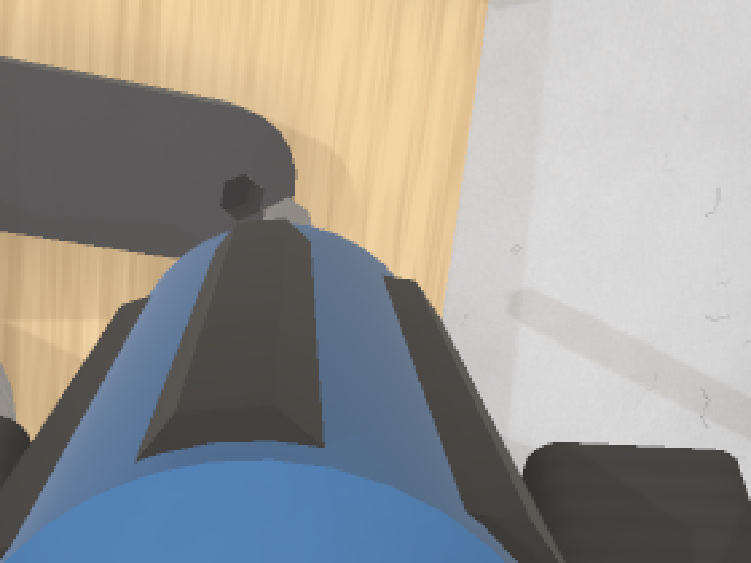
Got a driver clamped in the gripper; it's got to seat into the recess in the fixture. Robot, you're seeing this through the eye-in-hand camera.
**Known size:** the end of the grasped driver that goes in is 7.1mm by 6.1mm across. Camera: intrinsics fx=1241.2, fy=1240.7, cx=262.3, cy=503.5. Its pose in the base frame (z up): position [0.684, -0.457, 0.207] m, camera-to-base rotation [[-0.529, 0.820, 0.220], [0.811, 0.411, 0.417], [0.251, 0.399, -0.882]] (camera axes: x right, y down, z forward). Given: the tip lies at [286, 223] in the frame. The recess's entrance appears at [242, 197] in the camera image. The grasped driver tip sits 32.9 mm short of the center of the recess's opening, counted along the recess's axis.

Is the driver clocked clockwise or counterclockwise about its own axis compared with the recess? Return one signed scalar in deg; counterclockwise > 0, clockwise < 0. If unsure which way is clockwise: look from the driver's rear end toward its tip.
9

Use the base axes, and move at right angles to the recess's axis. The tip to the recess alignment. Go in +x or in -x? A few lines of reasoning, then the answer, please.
Move right ≈ 1.8 mm, along [-0.55, 0.84, 0.00]
Move down in the image ≈ 2.4 mm, along [0.84, 0.55, 0.00]
x: 1.8 × -0.55 + 2.4 × 0.84 = 1.0 mm
Final answer: +x

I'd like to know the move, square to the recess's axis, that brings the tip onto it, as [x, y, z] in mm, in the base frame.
[1.1, 2.8, 0.0]

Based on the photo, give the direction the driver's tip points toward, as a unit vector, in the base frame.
[-0.10, 0.27, -0.96]

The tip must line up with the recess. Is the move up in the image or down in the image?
Down

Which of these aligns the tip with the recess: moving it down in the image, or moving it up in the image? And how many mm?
2.4 mm down

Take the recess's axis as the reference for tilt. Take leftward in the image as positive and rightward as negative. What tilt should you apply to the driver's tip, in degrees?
16°

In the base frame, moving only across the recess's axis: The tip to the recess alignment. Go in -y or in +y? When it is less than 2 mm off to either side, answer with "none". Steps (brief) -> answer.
Move right ≈ 1.8 mm, along [-0.55, 0.84, 0.00]
Move down in the image ≈ 2.4 mm, along [0.84, 0.55, 0.00]
y: 1.8 × 0.84 + 2.4 × 0.55 = 2.8 mm
Final answer: +y

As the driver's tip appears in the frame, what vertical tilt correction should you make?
Tip tilted up
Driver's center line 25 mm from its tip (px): [285, 253]
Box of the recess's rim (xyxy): [220, 174, 263, 219]
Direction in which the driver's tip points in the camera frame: [0.03, -0.35, 0.94]
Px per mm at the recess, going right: 6.0
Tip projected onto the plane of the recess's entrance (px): [231, 182]
